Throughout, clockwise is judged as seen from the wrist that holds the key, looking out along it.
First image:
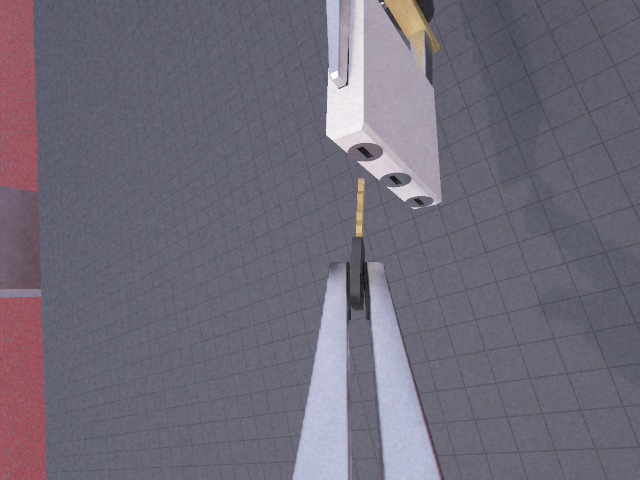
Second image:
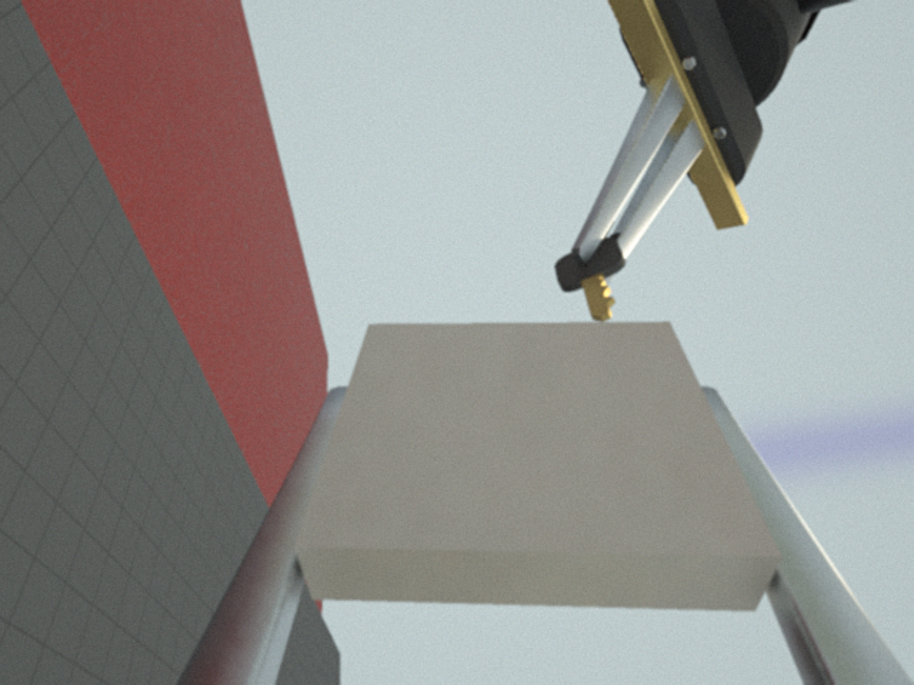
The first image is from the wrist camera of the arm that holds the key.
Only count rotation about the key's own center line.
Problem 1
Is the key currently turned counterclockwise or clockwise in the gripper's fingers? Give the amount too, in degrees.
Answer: 6° counterclockwise
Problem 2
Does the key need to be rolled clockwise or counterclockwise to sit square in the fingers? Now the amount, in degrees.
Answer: 6° clockwise
